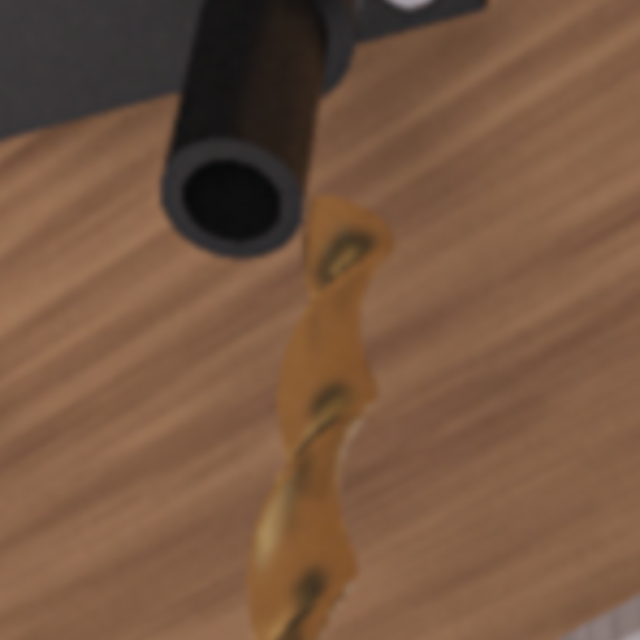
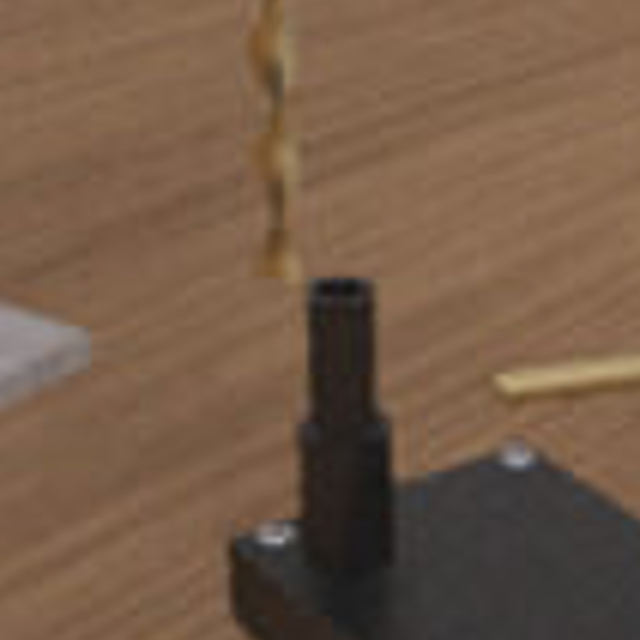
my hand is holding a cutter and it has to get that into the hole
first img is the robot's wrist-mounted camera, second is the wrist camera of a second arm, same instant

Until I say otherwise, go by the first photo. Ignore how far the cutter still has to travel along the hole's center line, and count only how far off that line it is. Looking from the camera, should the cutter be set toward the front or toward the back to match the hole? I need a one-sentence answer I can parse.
It should be set toward the back.

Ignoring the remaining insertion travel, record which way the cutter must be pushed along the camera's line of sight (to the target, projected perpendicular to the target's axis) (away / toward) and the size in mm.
Away, 2.6 mm

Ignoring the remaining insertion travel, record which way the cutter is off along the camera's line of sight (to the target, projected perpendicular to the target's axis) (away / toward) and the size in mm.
Toward, 2.6 mm

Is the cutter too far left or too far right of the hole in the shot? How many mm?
Right, 8.4 mm

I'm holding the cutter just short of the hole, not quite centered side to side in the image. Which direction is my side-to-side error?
Rightward.

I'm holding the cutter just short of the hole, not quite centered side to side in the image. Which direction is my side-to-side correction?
Leftward.
